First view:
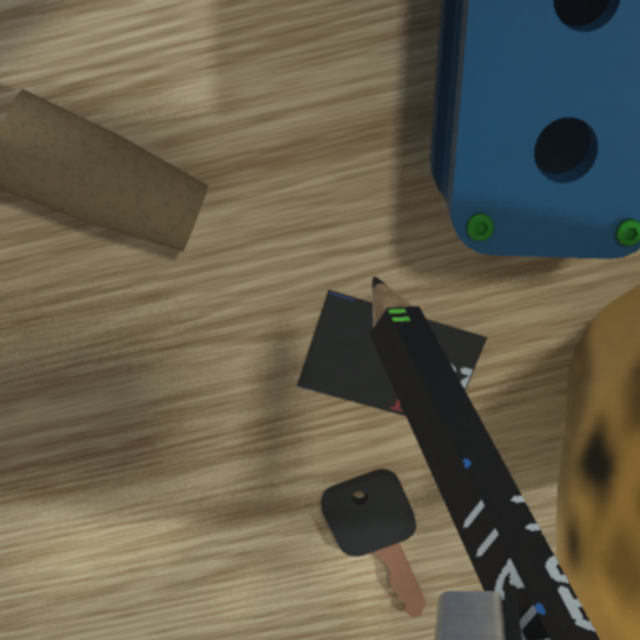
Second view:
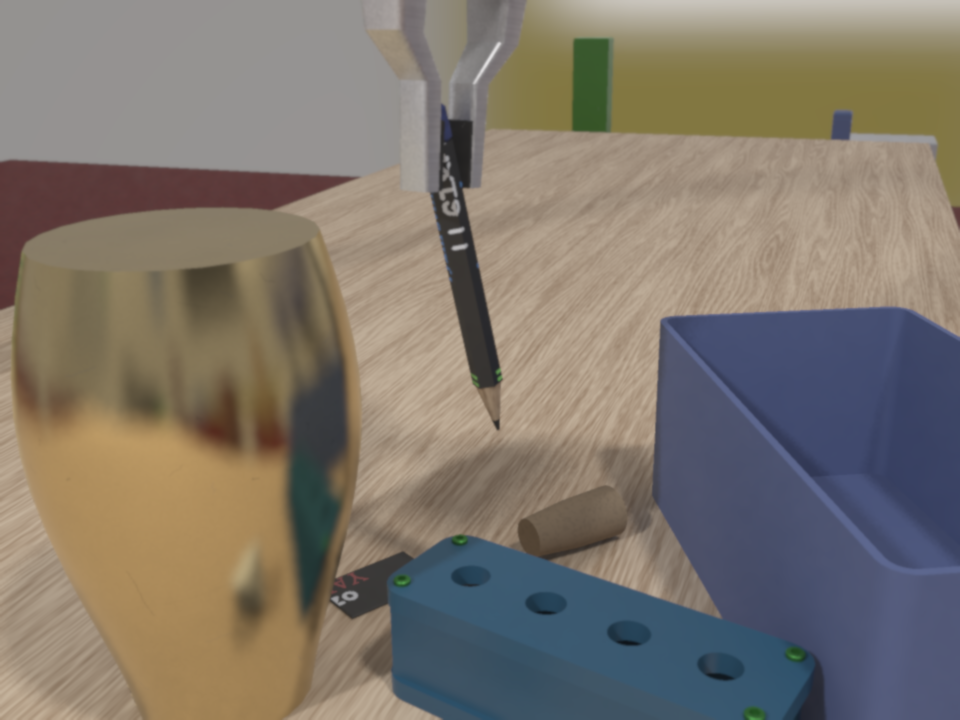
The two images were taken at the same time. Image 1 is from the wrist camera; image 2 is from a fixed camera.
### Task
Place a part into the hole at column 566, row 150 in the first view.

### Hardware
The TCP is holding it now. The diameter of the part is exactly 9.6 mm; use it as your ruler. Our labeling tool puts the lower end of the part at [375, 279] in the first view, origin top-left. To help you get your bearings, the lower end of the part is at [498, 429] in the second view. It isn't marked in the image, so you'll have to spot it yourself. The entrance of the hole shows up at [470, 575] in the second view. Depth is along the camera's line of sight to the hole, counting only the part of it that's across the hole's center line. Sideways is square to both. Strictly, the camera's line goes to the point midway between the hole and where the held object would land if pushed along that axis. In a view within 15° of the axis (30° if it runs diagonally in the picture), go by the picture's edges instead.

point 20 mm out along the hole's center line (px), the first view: [593, 181]
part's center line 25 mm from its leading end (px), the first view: [415, 360]
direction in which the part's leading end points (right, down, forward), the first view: [-0.25, -0.60, 0.76]
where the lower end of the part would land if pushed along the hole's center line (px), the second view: [498, 514]
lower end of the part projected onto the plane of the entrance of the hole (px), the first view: [364, 221]
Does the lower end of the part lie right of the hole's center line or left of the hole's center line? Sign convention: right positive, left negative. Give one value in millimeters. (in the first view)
-38
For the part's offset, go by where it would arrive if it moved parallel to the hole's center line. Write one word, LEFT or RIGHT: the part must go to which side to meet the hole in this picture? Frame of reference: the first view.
RIGHT
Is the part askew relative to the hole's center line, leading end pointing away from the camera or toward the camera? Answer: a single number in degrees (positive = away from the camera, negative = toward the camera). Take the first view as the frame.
-10
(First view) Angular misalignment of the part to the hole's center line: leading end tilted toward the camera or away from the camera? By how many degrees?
10° toward
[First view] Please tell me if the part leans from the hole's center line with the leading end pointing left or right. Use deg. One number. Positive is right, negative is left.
-5
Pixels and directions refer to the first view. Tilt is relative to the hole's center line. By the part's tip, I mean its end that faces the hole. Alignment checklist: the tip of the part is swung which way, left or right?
left
